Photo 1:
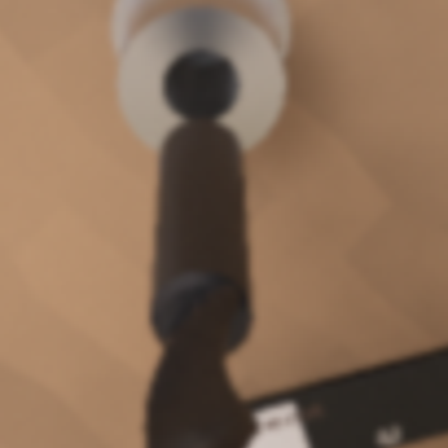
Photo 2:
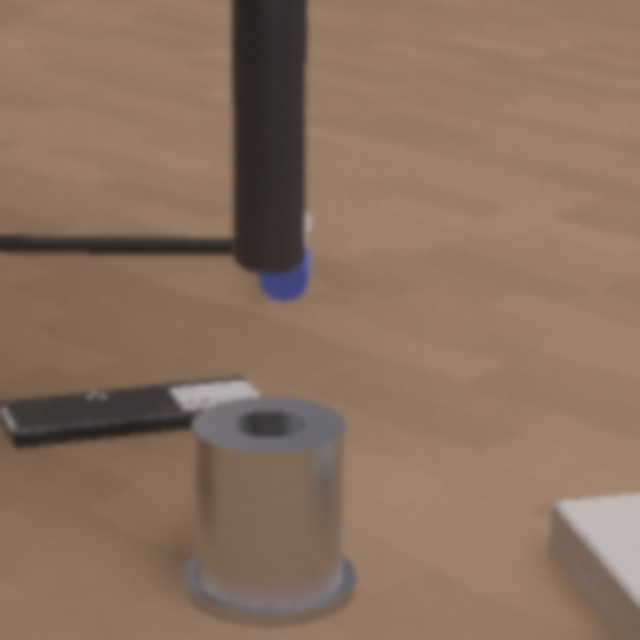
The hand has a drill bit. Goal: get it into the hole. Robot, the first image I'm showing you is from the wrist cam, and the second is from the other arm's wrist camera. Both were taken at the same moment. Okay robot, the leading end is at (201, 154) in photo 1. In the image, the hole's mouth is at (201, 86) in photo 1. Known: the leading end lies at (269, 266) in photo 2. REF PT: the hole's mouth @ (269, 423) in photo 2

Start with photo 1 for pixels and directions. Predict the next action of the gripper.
It's lined up and straight, so slide it straight in.
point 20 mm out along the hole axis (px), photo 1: (201, 141)
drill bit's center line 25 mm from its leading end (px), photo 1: (201, 243)
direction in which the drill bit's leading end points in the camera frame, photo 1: [-0.02, -0.52, 0.85]
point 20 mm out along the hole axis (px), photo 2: (269, 293)
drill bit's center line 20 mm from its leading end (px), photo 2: (269, 124)
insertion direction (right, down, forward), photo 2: [-0.02, 0.88, 0.48]
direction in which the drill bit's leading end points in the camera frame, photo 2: [-0.02, 0.88, 0.48]
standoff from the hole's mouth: 24.0 mm
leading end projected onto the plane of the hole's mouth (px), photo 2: (269, 423)
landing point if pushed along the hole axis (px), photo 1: (201, 86)
